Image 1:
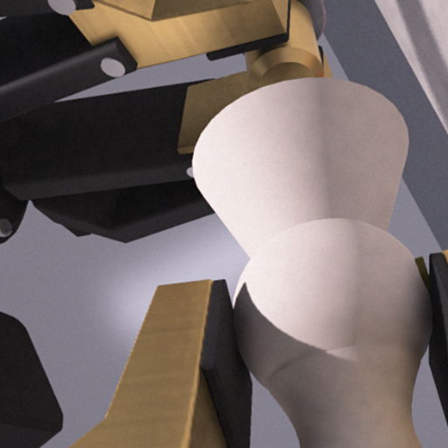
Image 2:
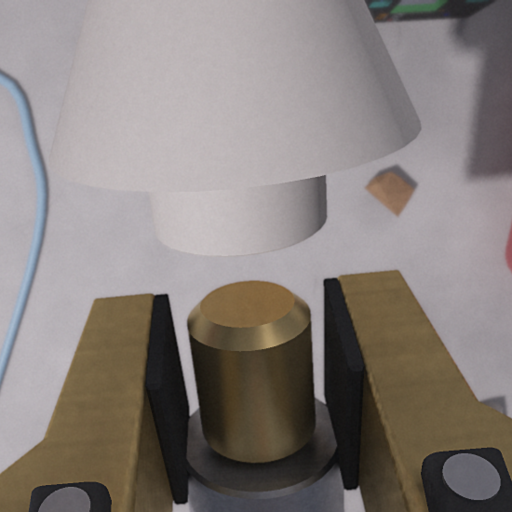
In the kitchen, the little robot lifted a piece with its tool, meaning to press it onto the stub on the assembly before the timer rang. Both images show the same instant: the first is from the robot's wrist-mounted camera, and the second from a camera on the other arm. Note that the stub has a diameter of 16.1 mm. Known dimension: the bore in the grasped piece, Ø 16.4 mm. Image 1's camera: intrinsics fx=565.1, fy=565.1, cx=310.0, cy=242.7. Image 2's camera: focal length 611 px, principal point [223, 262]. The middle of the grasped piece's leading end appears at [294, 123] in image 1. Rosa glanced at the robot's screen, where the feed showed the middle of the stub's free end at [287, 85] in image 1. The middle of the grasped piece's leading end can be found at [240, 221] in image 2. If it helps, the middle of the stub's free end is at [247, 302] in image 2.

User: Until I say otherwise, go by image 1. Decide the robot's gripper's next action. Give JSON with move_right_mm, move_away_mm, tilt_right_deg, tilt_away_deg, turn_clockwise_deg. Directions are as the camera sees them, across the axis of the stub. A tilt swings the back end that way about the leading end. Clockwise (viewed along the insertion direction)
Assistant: {"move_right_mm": 0.0, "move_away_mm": -0.1, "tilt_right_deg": -1, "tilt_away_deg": 0, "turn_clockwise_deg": 0}
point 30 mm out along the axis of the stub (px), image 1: [308, 198]
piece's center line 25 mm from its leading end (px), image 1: [314, 225]
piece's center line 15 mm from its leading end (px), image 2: [228, 94]
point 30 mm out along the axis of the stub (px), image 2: [223, 56]
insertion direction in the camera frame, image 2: [0.10, 0.90, 0.43]
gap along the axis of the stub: 11.0 mm
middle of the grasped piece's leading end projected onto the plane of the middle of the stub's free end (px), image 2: [248, 302]
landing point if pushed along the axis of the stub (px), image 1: [287, 86]
